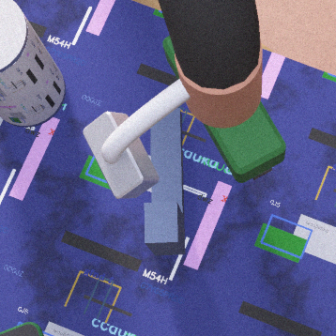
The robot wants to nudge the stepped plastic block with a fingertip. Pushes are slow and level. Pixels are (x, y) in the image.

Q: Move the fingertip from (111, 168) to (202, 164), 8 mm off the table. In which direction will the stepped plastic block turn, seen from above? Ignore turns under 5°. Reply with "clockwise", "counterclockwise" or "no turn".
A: clockwise
